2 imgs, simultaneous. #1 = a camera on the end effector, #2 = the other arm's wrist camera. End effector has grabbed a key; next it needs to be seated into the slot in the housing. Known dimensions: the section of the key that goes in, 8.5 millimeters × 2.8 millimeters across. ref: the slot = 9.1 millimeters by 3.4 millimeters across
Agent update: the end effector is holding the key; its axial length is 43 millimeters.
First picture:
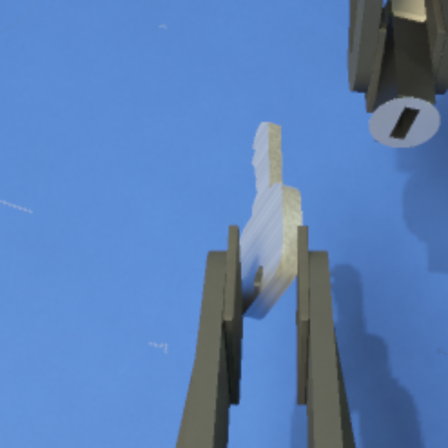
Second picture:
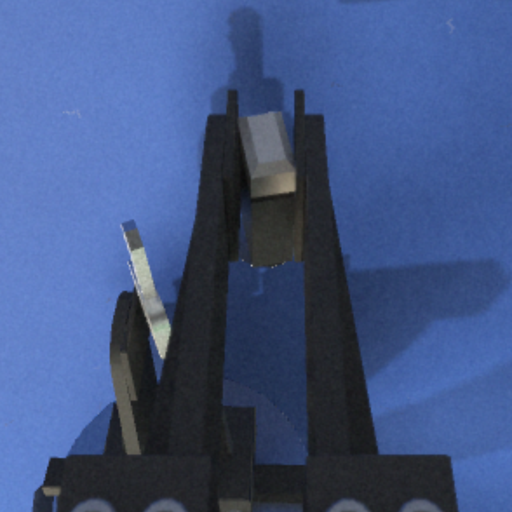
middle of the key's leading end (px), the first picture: (265,128)
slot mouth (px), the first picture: (404,123)
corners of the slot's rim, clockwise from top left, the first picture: (404,106), (420,109), (404,139), (388,137)
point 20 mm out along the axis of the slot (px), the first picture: (410,201)
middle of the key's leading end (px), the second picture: (129,225)
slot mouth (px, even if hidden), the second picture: (265,236)
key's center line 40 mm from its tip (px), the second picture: (156,323)
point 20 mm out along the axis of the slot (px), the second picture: (265,283)
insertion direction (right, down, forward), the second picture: [0.02, -0.60, -0.80]
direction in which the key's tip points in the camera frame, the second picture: [-0.02, -0.65, -0.76]
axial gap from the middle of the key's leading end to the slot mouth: 0.3 mm
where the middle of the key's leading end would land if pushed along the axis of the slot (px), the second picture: (128,225)
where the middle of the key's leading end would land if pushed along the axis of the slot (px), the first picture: (265,127)

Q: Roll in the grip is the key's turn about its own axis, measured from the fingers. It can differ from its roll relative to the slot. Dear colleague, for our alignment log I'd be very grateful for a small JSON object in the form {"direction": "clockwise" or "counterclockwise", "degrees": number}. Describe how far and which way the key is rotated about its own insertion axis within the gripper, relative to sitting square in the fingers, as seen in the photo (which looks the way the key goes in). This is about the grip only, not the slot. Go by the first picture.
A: {"direction": "clockwise", "degrees": 25}

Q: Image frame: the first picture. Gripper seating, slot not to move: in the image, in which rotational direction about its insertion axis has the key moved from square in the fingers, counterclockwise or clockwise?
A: Clockwise

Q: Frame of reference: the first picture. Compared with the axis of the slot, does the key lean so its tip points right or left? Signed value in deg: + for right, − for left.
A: -3

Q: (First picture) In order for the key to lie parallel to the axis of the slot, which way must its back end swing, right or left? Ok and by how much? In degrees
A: left, 3 deg

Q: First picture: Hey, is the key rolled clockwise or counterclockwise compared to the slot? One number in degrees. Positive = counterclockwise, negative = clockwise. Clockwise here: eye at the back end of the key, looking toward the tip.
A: -12

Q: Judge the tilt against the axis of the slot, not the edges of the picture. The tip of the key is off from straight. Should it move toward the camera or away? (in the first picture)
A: toward

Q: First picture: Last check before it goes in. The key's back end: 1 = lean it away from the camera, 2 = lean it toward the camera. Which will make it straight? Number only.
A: 1

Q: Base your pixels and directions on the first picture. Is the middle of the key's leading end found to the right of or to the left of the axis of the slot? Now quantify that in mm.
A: left, 28.5 mm

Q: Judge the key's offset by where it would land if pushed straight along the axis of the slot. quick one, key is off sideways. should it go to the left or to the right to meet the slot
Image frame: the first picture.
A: to the right
